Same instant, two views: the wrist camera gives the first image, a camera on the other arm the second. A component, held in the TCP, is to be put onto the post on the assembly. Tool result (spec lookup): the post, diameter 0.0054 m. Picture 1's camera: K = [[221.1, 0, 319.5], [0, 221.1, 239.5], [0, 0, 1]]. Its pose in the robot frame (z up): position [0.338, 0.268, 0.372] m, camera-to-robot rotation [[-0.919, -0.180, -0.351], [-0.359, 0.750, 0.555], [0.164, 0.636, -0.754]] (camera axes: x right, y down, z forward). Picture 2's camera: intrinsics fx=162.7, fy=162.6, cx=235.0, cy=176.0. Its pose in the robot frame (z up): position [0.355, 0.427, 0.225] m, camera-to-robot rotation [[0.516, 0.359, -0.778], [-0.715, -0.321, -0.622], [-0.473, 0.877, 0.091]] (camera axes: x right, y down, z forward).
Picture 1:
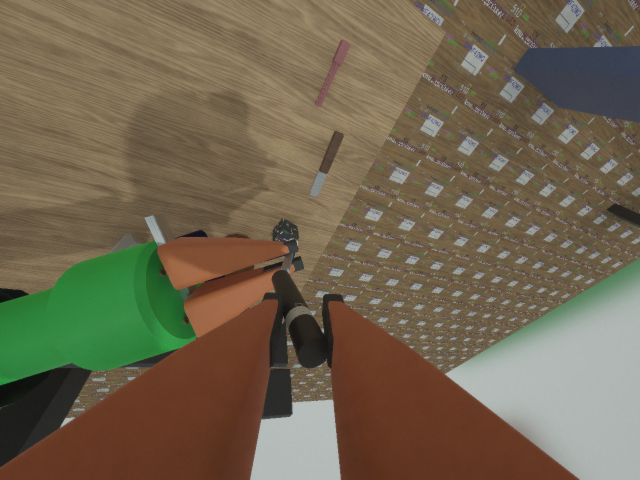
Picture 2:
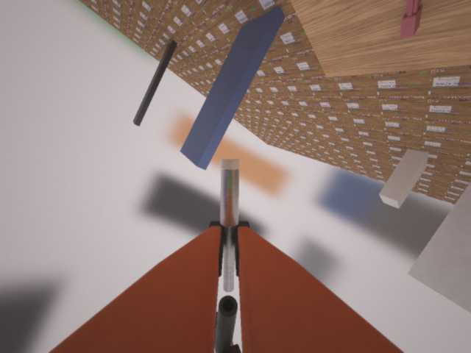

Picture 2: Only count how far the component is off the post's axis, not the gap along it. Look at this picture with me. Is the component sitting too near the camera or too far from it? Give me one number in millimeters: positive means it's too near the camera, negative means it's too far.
+1.3 mm
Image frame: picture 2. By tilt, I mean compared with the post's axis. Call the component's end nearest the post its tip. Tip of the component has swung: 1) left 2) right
2
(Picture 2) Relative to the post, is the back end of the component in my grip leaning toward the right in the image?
No
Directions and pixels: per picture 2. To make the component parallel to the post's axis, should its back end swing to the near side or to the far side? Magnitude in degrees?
16 degrees to the near side
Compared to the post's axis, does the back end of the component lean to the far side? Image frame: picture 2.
yes
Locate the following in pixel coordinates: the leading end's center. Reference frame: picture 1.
(280, 278)
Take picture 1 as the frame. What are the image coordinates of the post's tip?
(284, 271)
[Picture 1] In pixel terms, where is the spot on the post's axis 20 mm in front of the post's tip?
(280, 286)
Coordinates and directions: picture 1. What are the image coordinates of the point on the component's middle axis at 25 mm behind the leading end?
(290, 300)
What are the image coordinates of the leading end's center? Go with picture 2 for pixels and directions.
(228, 305)
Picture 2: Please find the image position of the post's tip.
(228, 288)
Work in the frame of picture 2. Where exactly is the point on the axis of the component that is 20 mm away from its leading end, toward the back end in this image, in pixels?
(225, 327)
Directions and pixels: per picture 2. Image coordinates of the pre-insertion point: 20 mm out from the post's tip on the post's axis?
(228, 322)
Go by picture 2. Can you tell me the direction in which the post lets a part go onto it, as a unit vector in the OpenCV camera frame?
[0.02, -0.99, -0.12]
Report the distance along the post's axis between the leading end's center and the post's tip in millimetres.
8.5 mm
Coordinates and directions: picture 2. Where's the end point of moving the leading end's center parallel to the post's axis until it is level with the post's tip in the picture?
(228, 290)
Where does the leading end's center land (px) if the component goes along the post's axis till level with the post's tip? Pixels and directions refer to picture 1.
(282, 272)
